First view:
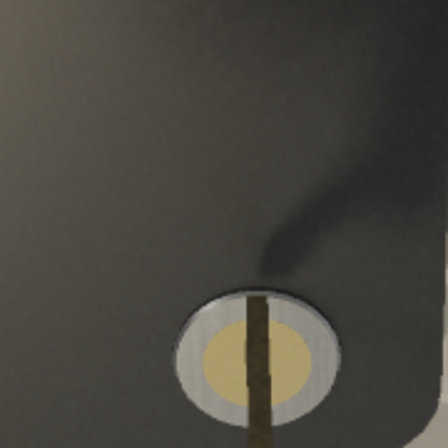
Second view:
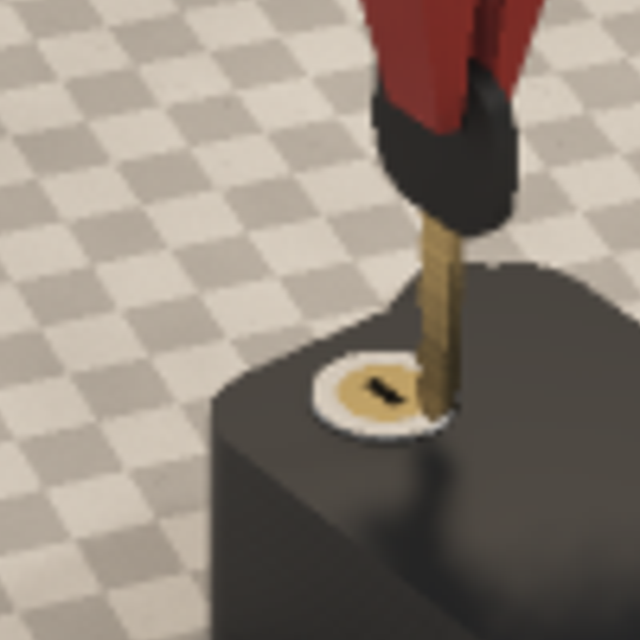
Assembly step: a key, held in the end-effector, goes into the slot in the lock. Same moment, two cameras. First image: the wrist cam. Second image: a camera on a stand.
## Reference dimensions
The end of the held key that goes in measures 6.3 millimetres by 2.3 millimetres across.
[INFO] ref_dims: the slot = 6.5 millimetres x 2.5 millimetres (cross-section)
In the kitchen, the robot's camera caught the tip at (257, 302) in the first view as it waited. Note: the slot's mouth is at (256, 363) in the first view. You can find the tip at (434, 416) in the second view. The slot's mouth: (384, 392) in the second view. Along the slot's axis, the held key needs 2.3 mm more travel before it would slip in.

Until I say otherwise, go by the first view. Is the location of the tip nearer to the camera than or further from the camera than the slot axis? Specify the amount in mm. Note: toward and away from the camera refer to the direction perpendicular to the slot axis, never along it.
10.1 mm nearer
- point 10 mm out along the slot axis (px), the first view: (258, 430)
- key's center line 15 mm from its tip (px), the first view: (259, 404)
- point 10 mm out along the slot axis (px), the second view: (386, 328)
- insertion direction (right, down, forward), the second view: [-0.03, 0.84, 0.54]
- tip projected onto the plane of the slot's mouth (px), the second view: (434, 431)
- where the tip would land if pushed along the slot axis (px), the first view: (256, 288)
